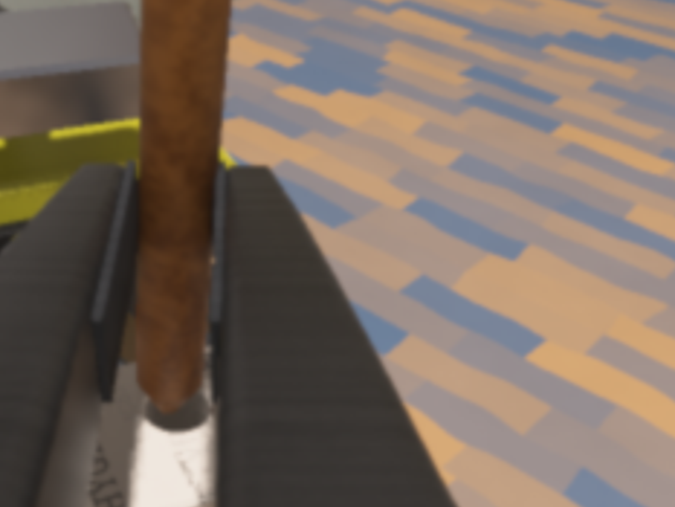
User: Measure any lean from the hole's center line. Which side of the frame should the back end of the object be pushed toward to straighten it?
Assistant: Left

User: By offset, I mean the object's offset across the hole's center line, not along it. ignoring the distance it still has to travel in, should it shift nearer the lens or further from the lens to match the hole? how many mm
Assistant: further from the lens, 2.4 mm

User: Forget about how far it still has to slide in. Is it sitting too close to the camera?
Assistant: Yes

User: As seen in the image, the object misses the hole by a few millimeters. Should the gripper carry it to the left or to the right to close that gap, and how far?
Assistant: To the right, 1.7 mm

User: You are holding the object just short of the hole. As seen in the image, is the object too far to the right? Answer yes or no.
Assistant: No
